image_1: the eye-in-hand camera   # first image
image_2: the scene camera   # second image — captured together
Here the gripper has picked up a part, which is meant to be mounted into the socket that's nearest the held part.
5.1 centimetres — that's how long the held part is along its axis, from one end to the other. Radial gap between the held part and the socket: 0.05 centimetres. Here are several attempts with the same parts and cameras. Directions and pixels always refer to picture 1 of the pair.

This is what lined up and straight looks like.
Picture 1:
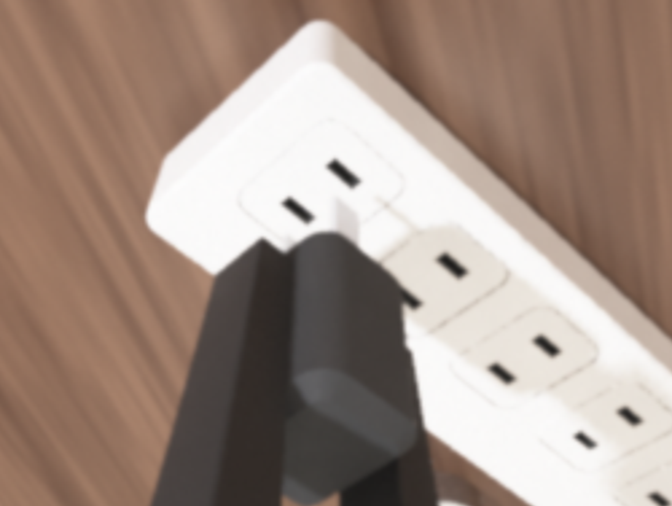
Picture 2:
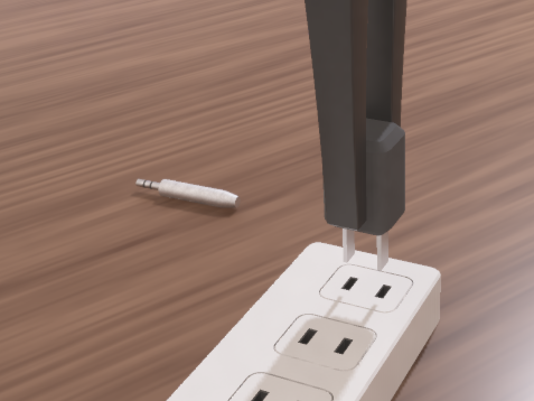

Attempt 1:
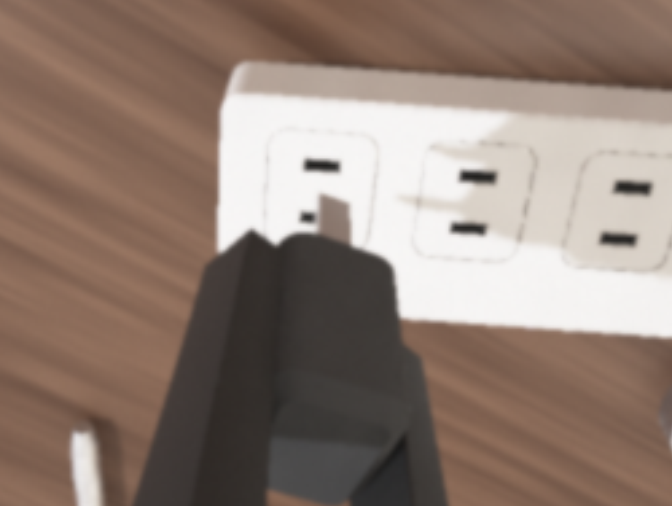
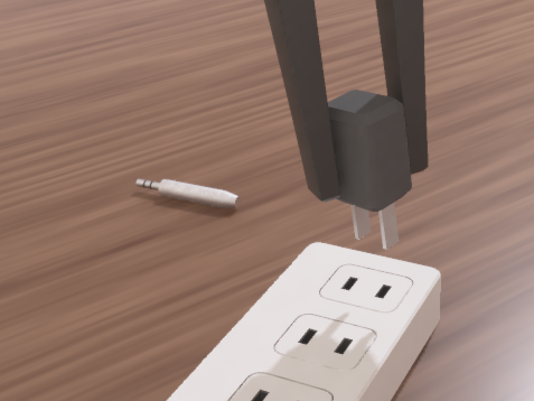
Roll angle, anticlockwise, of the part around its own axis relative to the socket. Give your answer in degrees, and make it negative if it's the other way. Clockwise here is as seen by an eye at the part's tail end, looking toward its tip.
-19
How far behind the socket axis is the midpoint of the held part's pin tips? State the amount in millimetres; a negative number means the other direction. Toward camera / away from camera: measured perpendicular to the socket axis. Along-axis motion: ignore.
-4
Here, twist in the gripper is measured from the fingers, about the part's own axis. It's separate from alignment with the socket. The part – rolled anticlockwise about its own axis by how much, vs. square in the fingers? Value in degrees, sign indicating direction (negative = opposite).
22
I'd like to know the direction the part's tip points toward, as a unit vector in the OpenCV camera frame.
[0.02, -0.53, 0.85]

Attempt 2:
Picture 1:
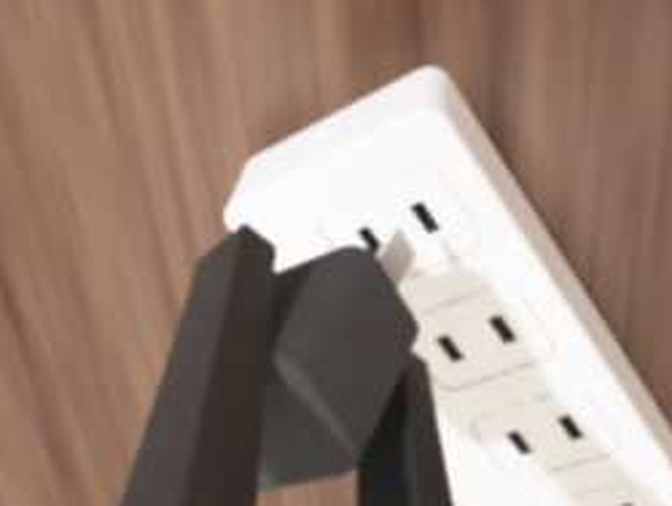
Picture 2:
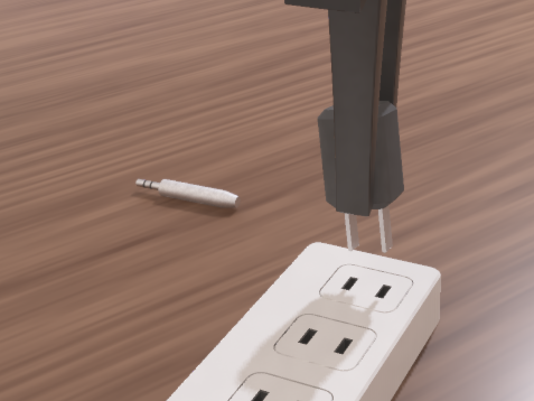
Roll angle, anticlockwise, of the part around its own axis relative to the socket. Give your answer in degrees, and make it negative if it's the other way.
2
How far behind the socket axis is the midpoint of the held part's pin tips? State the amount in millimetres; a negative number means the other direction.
-4
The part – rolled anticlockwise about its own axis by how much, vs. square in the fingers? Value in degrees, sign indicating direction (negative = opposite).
-7
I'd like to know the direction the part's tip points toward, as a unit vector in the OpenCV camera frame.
[0.40, -0.40, 0.82]
